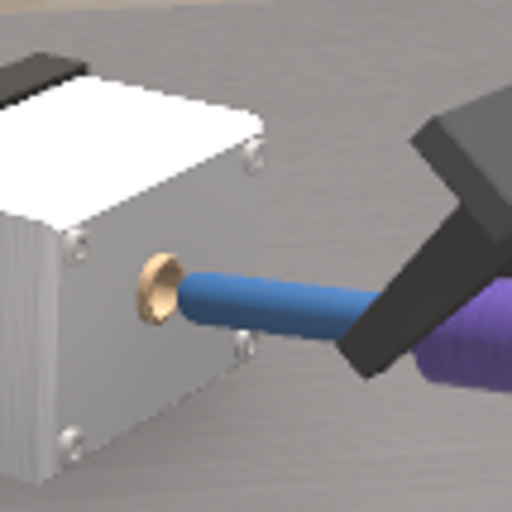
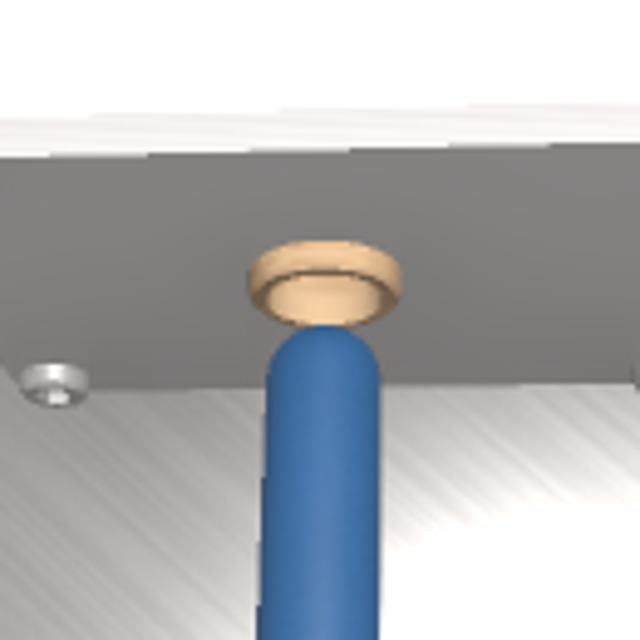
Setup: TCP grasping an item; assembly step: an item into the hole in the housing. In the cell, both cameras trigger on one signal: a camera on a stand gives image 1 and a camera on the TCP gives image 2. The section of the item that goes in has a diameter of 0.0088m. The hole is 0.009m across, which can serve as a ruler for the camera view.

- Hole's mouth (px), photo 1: (166, 291)
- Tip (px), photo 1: (180, 295)
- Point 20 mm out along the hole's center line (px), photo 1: (271, 319)
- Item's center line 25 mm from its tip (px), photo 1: (312, 312)
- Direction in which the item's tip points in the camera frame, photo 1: [-0.78, -0.06, 0.62]
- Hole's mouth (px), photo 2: (325, 300)
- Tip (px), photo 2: (324, 334)
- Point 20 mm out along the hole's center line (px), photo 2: (323, 550)
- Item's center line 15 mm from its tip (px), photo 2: (321, 512)
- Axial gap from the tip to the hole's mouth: 3 mm
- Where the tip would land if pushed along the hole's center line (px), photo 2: (325, 301)
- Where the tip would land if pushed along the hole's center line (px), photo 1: (166, 291)
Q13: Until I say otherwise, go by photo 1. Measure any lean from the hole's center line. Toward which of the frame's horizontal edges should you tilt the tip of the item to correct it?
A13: Toward the top edge
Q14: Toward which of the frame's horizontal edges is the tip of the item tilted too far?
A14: Toward the bottom edge
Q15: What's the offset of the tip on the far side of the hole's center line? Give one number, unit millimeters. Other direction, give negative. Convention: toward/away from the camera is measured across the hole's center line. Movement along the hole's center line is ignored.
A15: 0
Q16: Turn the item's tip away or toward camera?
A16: toward
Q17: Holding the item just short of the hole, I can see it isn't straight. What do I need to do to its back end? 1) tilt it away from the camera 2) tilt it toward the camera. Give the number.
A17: 1
